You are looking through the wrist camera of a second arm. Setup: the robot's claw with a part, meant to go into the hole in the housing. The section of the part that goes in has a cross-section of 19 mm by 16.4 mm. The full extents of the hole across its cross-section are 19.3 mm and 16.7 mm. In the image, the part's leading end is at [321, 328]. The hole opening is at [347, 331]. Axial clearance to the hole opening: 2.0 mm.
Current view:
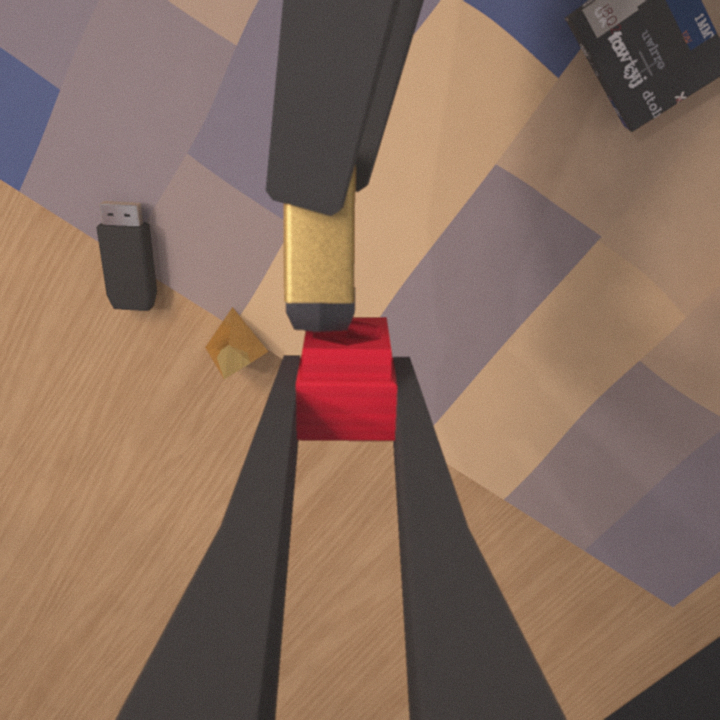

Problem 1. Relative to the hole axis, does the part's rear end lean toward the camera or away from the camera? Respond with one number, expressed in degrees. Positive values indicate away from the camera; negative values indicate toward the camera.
+15
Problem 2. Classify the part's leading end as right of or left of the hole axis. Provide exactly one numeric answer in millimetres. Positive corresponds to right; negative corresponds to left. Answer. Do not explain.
-6.4
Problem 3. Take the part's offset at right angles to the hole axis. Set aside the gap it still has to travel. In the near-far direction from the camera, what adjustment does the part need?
Move it farther from the camera.
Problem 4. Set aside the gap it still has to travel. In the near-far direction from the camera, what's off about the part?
It's too near the camera.
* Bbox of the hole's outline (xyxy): [312, 319, 381, 344]
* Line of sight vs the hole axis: 70°
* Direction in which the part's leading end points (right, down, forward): [-0.01, 0.99, 0.14]
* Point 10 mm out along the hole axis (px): [347, 293]
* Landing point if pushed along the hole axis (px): [321, 336]
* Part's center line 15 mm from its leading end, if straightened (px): [321, 268]
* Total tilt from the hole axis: 15°
